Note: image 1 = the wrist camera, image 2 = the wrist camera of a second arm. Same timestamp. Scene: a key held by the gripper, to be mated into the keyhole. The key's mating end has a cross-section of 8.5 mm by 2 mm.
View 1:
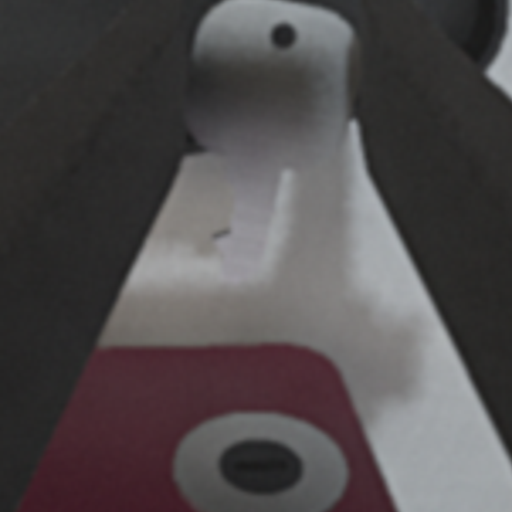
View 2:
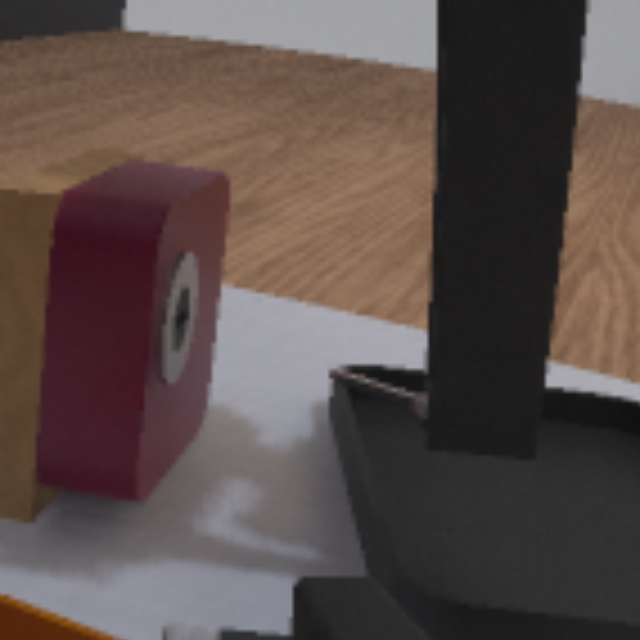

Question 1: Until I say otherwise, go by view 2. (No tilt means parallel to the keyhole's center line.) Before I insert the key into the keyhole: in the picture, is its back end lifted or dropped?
Dropped

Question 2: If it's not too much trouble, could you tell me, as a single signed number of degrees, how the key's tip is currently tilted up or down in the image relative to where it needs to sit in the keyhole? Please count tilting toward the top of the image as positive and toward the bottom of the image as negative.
+8°

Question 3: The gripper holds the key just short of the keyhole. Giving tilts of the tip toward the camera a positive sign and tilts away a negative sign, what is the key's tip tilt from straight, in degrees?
-7°

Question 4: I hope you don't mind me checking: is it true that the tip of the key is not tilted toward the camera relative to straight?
Yes

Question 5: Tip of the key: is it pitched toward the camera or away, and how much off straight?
Away, 7°

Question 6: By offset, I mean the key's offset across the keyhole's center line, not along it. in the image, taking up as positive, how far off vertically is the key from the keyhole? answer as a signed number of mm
-6 mm

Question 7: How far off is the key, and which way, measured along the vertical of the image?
6 mm toward the bottom

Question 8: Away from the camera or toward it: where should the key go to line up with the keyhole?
Toward it
